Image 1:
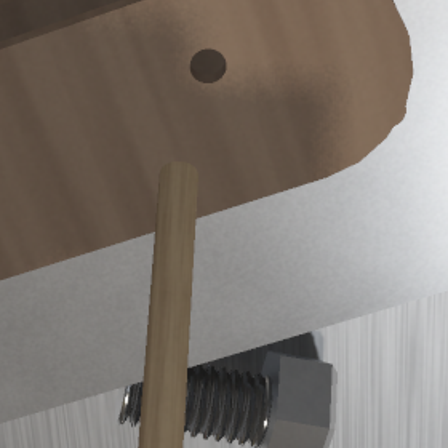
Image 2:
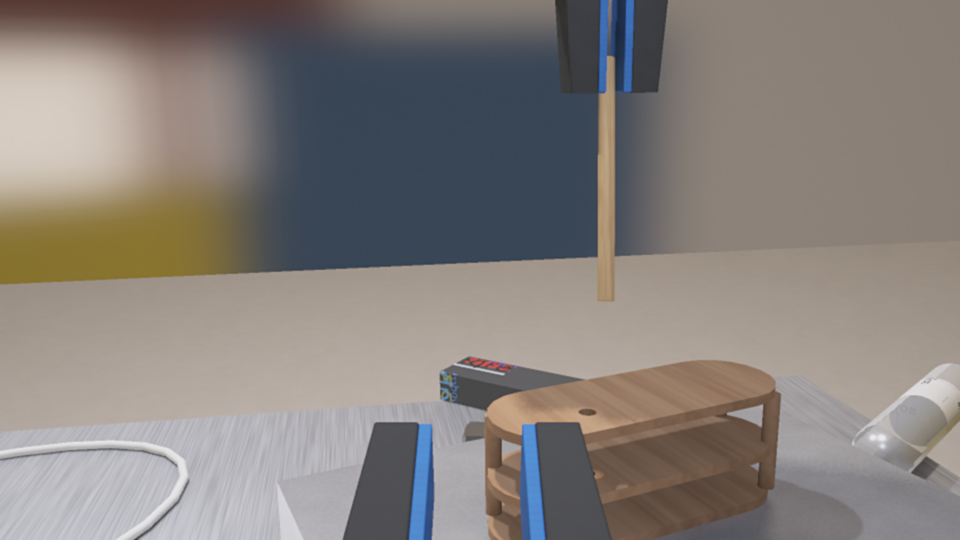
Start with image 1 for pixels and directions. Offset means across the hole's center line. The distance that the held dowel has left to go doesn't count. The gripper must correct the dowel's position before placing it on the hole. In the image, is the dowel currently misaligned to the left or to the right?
To the left
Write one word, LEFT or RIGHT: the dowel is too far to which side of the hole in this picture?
LEFT
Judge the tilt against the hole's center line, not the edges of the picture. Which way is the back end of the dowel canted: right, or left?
It's canted left.
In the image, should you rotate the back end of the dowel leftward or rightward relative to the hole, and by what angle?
Rightward, 5°
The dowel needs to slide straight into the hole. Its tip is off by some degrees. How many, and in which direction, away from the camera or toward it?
20 degrees, toward the camera.
